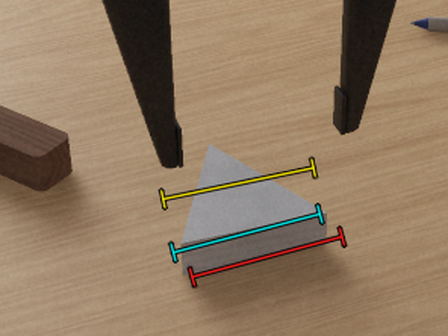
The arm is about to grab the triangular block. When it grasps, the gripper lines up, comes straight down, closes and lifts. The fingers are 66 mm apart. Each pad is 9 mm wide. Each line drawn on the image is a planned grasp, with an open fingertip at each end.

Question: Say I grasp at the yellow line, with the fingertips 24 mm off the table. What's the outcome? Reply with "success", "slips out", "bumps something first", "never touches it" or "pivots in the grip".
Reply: never touches it
